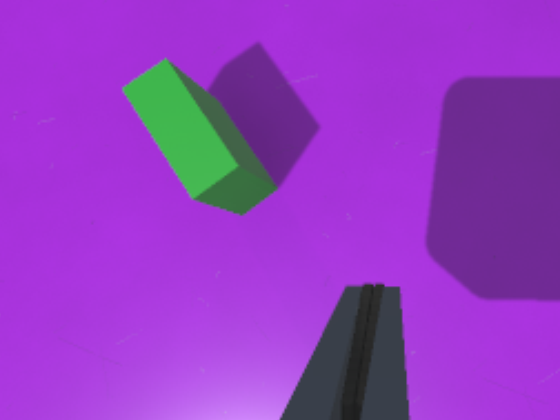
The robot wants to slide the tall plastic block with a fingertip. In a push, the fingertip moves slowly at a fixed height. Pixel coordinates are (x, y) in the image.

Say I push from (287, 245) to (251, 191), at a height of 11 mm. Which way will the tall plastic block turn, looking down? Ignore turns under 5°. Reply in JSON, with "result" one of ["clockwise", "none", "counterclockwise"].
{"result": "none"}

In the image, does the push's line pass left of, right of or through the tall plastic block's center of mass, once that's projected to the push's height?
Through it
